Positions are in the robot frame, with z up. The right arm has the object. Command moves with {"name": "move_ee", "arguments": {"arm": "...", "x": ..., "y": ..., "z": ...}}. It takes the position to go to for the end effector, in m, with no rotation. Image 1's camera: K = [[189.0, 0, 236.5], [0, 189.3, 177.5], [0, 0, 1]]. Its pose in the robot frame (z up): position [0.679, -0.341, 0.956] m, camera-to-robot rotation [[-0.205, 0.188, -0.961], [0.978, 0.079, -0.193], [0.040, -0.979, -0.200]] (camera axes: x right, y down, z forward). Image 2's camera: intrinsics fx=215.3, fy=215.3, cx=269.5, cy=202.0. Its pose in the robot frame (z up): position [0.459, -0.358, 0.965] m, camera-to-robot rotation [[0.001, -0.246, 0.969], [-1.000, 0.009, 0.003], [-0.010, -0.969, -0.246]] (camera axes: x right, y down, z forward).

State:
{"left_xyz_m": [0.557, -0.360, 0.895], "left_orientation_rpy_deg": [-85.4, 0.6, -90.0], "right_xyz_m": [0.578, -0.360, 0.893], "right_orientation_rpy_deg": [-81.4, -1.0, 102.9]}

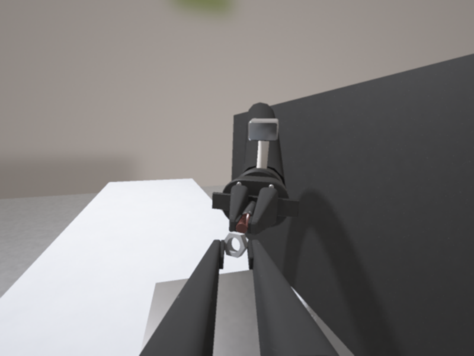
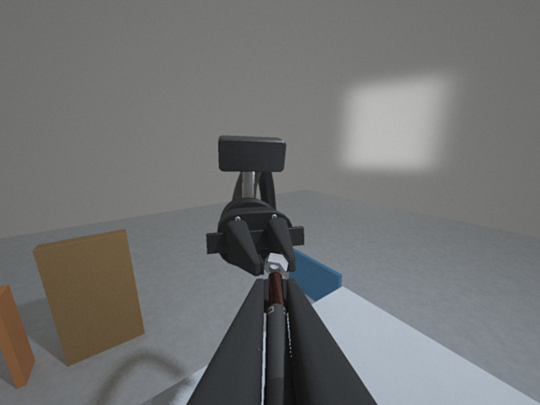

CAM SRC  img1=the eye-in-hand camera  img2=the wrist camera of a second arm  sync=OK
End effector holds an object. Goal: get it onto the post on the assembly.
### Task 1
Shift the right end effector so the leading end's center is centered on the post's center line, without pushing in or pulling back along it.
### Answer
{"name": "move_ee", "arguments": {"arm": "right", "x": 0.578, "y": -0.360, "z": 0.897}}

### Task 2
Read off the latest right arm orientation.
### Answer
[-81.4, -1.0, 102.9]
